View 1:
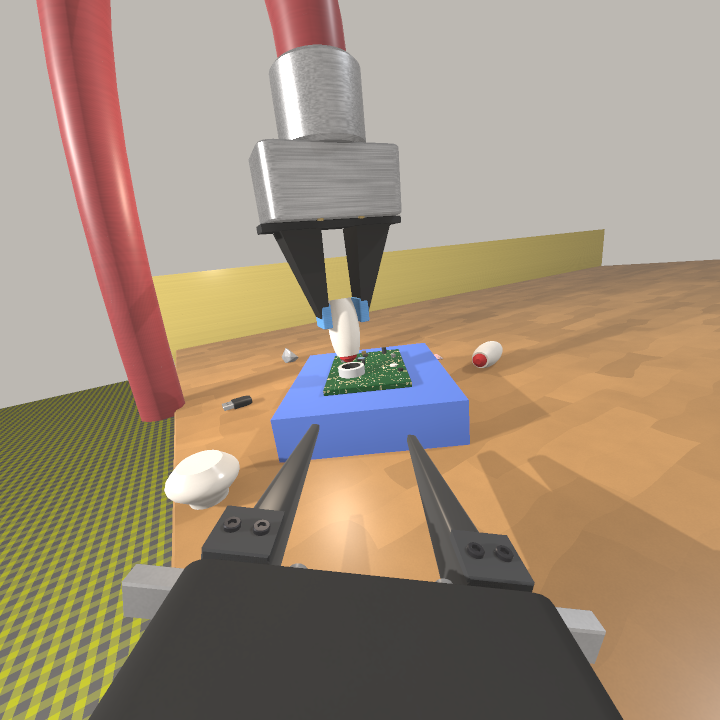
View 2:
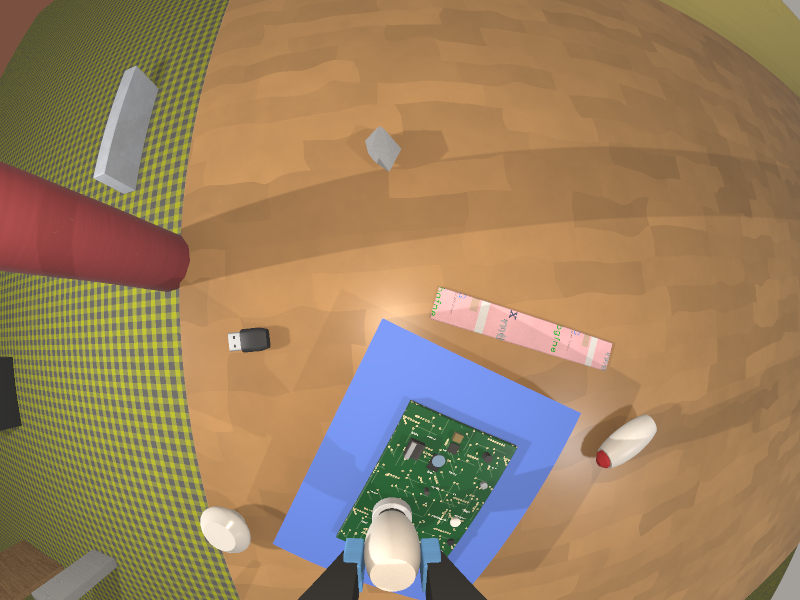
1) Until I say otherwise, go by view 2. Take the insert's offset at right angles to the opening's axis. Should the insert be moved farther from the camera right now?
Yes

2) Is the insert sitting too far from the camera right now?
No

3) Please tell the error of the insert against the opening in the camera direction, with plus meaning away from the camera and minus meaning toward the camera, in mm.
-2.4 mm

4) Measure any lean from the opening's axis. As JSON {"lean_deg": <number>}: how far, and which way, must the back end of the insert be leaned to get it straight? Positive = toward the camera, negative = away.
{"lean_deg": -6}
